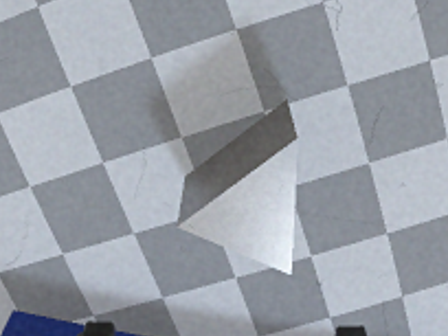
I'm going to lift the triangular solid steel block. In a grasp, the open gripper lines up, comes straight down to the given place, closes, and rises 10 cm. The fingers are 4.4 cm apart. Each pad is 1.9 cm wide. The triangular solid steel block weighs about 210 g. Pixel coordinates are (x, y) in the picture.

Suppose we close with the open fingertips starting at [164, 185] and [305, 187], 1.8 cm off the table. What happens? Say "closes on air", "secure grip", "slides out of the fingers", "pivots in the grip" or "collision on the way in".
secure grip
